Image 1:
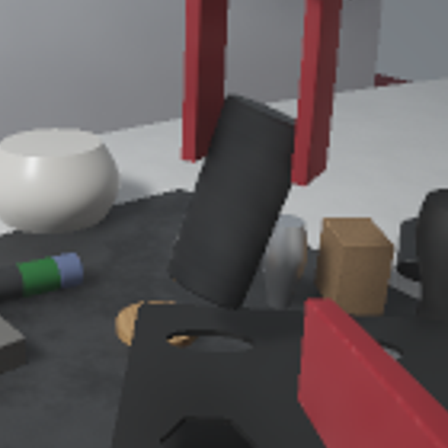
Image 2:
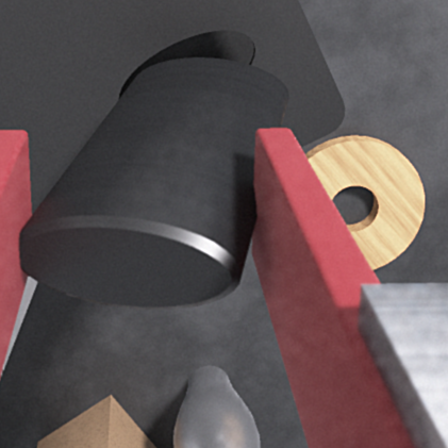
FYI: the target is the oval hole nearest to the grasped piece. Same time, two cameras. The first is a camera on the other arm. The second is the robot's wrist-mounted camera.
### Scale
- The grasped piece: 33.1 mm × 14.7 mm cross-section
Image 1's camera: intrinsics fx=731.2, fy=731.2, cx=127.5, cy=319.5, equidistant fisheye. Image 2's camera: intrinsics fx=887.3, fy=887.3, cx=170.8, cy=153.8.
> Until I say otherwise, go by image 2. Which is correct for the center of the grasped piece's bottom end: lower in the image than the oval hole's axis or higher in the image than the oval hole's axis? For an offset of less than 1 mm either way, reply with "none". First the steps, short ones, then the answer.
Leading end at (210, 89), oval hole at (186, 75)
Gap along the axis ≈ 22.1 mm
Pushed straight in, it lands at (203, 67)
Its miss has a component of 8.3 px toward the top of the picture
Scale that way ≈ 4.2 px/mm
Offset = 8.3 / 4.2 = 2.0 mm
Answer: Higher

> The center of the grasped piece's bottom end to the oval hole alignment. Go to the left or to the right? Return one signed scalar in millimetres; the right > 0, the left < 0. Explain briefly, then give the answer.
Leading end at (210, 89), oval hole at (186, 75)
Gap along the axis ≈ 22.1 mm
Pushed straight in, it lands at (203, 67)
Its miss has a component of 16.8 px to the right
Scale that way ≈ 4.27 px/mm
Offset = 16.8 / 4.27 = 3.9 mm
Answer: -3.9

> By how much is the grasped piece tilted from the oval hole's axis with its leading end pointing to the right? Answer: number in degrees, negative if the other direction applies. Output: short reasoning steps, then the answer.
Leading end at (210, 89)
50 mm back along its center line: (157, 195)
If it were straight, that would be at (234, 164)
The difference has a component of 76.7 px to the left
At about 6.33 px/mm, that's 76.7 / 6.33 = 12.1 mm
Its rear end leans asin(12.1 / 50) = 14° that way, so its leading end points to the right
Answer: 14

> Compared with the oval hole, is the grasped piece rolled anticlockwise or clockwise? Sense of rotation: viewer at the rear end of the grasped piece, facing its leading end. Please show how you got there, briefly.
Across its leading end, its midline runs from (141, 84) to (281, 94)
Matched to the oval hole, that would run from (149, 114) to (275, 63)
So it's rolled about 26° clockwise
Answer: Clockwise

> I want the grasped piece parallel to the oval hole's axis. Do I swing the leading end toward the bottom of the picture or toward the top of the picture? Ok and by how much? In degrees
Down, 7 degrees
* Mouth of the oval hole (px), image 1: (210, 340)
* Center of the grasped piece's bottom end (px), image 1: (202, 289)
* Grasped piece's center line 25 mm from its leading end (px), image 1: (224, 231)
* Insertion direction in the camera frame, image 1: [-0.01, 0.87, 0.50]
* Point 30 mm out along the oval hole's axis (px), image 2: (194, 108)
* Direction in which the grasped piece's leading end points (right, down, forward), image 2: [0.21, -0.40, 0.89]
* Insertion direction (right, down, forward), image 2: [-0.03, -0.30, 0.95]
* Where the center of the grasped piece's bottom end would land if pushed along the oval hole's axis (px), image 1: (199, 340)
